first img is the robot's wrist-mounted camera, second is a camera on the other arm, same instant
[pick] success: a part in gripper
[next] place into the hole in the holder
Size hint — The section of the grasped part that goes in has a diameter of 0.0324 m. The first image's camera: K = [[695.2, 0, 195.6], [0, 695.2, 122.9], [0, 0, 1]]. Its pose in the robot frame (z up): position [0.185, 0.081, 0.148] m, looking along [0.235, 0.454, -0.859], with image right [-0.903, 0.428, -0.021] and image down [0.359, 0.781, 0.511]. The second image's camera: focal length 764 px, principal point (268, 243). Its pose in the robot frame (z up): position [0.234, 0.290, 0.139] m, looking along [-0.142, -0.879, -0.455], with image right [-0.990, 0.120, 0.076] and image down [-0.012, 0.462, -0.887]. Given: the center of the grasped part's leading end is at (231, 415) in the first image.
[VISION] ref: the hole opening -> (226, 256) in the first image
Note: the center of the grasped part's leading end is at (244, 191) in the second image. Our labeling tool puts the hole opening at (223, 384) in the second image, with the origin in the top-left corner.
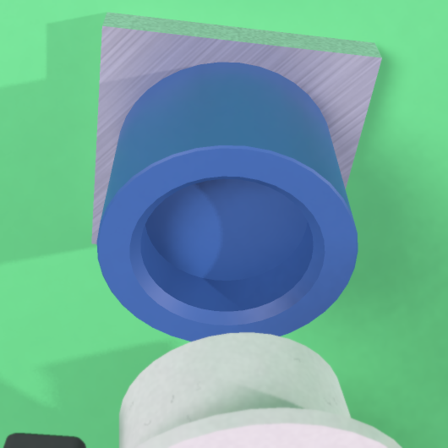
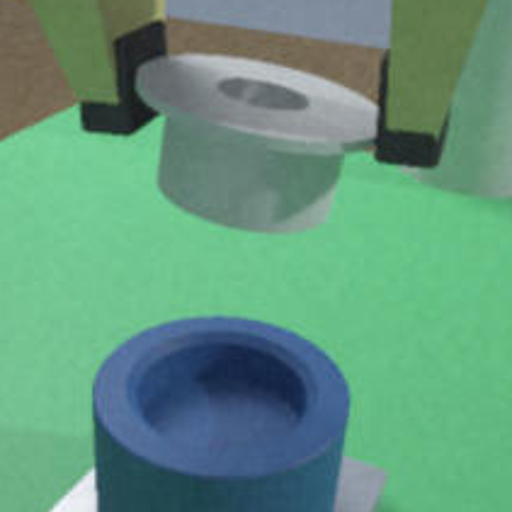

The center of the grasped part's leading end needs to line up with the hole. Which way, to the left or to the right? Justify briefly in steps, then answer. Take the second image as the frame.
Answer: Leading end at (244, 191), hole at (223, 384)
Gap along the axis ≈ 40.2 mm
Pushed straight in, it lands at (232, 369)
Its miss has a component of 8.0 px to the right
Scale that way ≈ 4.88 px/mm
Offset = 8.0 / 4.88 = 1.6 mm
=> left
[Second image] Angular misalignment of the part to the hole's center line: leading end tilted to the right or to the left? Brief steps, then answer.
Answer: Leading end at (244, 191)
10 mm back along its center line: (254, 141)
If it were straight, that would be at (247, 140)
The difference has a component of 6.9 px to the right
At about 5.61 px/mm, that's 6.9 / 5.61 = 1.2 mm
Its back end leans asin(1.2 / 10) = 7° that way, so its leading end points to the left
=> left
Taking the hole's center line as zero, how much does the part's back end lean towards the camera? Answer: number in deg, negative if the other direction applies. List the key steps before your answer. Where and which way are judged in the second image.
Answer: If it were straight, the part would be seen about 67° from end-on
It's seen about 67° from end-on
Its back end leans 67 - 67 = 0°
=> 0
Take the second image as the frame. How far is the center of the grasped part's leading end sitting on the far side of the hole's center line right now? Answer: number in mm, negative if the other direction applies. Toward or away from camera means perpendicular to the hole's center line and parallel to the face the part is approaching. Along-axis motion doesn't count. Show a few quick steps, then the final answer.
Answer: The second image: leading end at (244, 191), hole at (223, 384)
The first image: leading end at (231, 415), hole at (226, 256)
Let g be the gap along the axis, d the offset away from the second image's camera, and s the offset to the right in the second image
s ≈ 1.6 mm
In the second image it looks 35.0 mm out along the axis: 0.79 g + 0.61 d = 35.0
In the first image it looks 22.6 mm out along the axis: 0.66 g - 0.72 d - 0.21 s = 22.6
Solving: g = 40.3 mm, d = 5.1 mm
=> 5.1
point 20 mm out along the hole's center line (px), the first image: (228, 333)
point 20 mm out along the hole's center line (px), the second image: (228, 299)
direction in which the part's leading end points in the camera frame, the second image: [-0.20, 0.87, 0.45]
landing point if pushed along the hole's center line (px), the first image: (226, 234)
